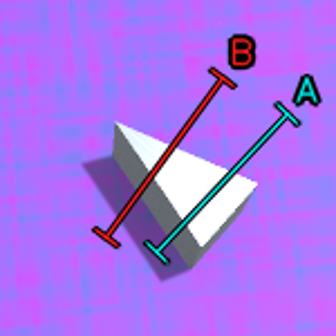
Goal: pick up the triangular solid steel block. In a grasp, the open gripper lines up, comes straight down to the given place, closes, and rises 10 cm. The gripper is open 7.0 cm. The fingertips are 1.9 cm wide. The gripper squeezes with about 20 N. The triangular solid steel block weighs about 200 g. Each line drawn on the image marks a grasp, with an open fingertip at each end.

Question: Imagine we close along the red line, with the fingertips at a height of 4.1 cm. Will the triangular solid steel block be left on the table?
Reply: Yes.
